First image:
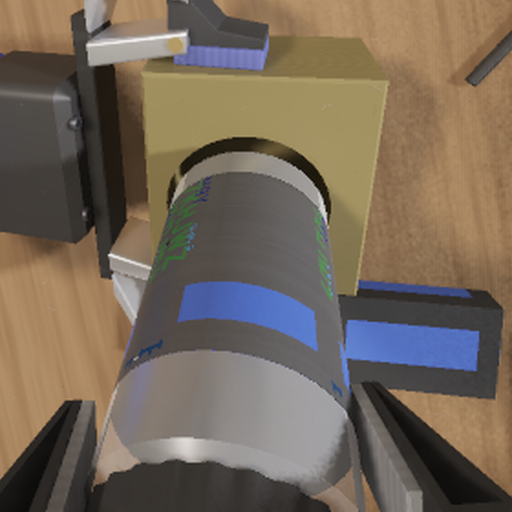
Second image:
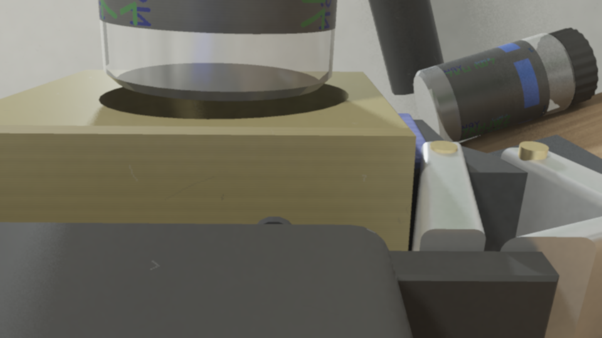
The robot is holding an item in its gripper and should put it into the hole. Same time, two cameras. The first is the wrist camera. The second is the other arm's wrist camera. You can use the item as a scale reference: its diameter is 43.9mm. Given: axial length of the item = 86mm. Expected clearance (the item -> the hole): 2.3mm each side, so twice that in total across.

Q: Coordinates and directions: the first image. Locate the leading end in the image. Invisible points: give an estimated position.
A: (247, 211)
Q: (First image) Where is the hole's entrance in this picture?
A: (247, 208)
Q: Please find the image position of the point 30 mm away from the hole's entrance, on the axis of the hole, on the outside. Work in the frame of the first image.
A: (244, 288)
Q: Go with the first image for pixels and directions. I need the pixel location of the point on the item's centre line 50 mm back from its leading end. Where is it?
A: (233, 383)
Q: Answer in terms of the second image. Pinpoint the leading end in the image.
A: (221, 78)
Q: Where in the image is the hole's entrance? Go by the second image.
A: (227, 93)
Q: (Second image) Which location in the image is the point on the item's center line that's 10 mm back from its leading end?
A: (221, 27)
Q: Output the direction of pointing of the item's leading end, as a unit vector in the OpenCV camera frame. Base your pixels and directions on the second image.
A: [-0.05, 0.94, 0.34]
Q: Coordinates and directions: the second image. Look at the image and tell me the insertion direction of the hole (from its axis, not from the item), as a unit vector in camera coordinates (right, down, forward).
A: [-0.01, 0.95, 0.30]
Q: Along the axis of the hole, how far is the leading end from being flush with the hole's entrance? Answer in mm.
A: 3 mm
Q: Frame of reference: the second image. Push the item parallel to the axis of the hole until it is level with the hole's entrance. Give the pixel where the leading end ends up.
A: (222, 92)
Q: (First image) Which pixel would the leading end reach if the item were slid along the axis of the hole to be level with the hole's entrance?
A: (248, 205)
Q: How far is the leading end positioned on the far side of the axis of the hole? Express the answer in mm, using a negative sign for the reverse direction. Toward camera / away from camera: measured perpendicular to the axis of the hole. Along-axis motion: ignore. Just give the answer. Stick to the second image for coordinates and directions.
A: 0
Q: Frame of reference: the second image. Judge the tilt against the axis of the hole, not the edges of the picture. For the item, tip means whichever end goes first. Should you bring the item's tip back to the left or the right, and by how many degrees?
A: The right, 2°
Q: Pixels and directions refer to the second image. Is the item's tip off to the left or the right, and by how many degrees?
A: The left, 2°
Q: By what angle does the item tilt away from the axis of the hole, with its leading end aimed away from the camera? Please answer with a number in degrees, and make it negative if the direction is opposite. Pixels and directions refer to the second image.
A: 2
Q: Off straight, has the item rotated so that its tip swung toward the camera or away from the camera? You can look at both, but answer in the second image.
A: Away from the camera
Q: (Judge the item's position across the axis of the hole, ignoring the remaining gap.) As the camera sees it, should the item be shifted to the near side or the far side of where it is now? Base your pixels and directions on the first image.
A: the far side
